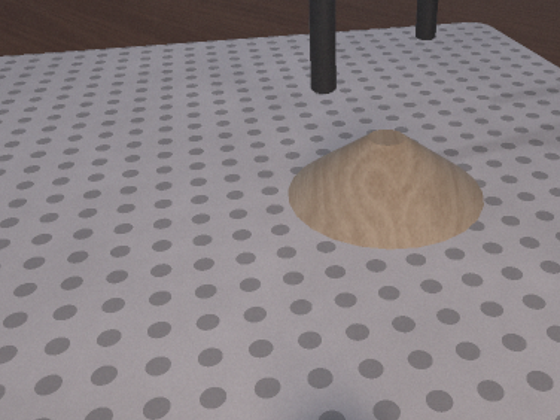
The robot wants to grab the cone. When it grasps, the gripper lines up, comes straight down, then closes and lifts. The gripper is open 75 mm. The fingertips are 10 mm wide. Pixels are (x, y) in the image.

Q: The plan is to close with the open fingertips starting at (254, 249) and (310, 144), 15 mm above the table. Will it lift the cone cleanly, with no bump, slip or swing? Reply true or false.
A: false
